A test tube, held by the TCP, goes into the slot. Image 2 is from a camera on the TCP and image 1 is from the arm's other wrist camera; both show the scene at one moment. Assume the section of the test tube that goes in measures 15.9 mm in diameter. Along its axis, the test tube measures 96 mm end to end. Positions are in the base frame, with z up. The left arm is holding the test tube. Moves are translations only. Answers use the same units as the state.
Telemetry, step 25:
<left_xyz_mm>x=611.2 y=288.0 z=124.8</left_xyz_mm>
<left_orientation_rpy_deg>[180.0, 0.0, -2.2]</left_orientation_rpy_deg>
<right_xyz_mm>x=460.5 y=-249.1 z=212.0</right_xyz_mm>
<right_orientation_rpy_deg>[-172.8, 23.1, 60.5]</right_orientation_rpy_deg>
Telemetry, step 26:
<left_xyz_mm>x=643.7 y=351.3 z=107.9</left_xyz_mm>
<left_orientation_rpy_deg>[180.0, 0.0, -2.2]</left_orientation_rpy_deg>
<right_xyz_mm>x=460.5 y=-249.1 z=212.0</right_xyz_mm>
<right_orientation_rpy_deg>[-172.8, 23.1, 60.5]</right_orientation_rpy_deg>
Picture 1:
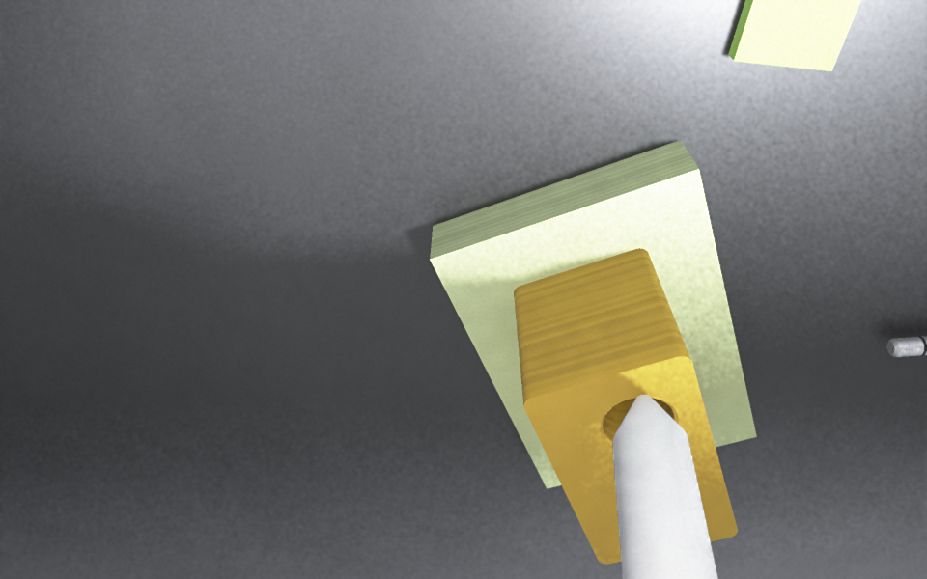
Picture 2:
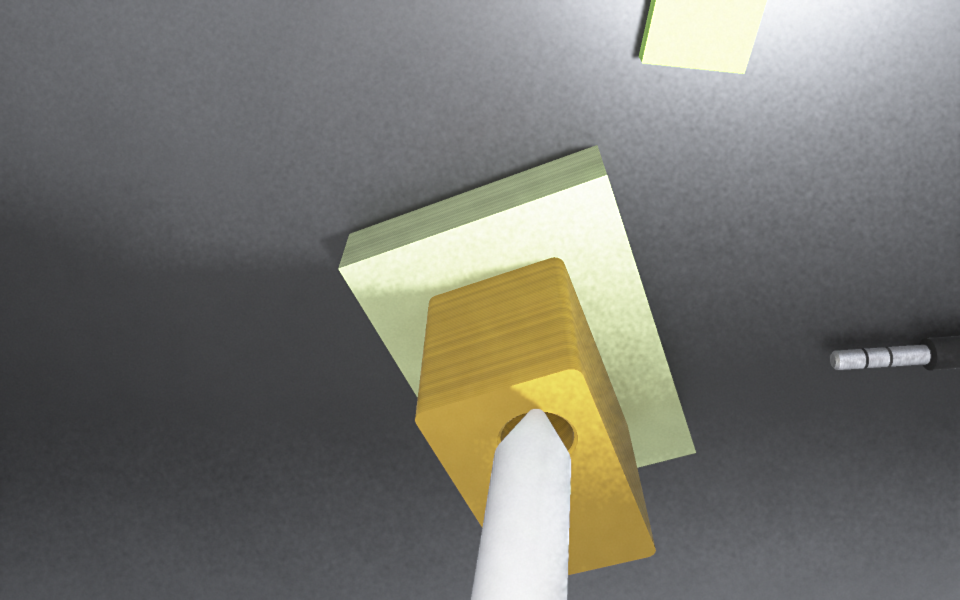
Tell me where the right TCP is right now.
x=460.5 y=-249.1 z=212.0
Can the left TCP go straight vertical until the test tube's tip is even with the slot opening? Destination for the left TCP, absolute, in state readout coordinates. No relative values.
x=643.7 y=351.3 z=105.9
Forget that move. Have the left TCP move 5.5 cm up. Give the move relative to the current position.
x=0.0 y=0.0 z=55.0
